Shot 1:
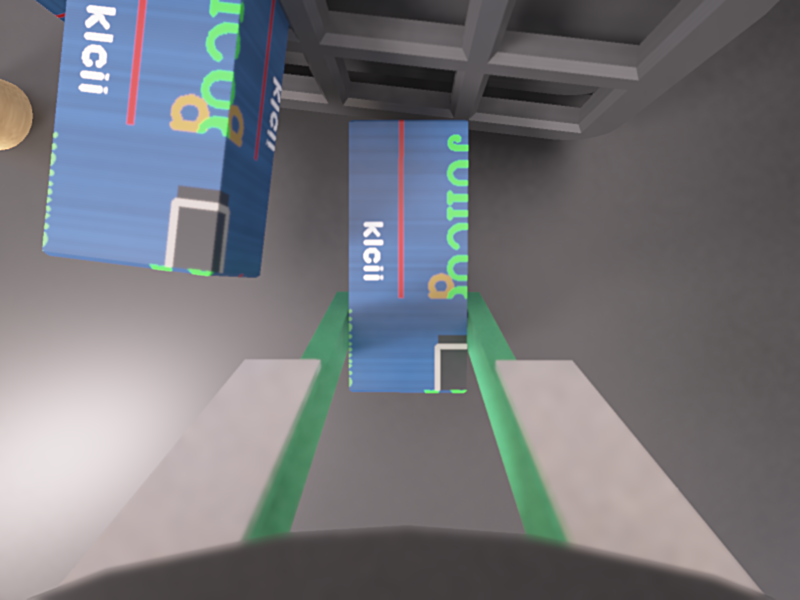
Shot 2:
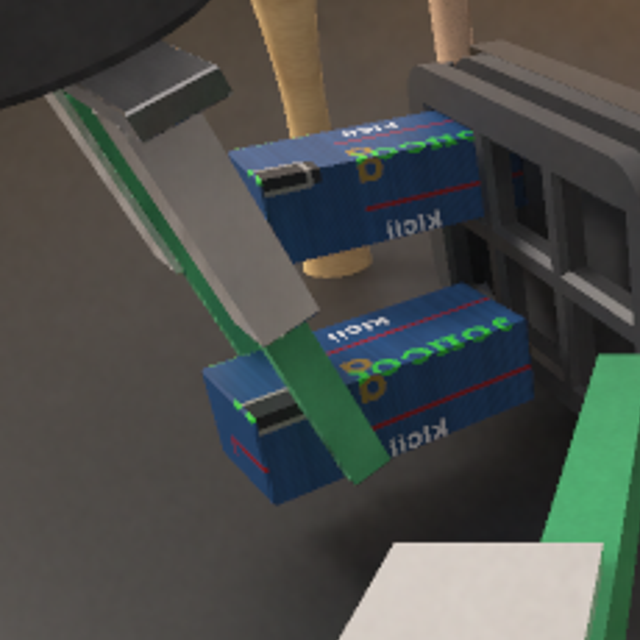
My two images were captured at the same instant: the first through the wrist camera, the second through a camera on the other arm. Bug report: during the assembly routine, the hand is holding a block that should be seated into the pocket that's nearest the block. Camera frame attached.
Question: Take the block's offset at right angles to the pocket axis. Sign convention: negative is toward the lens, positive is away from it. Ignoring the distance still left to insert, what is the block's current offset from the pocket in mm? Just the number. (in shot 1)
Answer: 2.2

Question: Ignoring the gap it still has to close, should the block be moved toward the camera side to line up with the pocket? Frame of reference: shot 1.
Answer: Yes

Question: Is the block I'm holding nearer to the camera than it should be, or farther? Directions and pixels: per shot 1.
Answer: It's farther than it should be.

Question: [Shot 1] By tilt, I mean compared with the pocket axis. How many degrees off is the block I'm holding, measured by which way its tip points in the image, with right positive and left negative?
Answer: -7°

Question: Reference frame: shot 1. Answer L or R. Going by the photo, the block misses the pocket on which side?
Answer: R

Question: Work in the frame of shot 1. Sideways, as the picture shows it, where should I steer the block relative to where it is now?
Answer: Further left
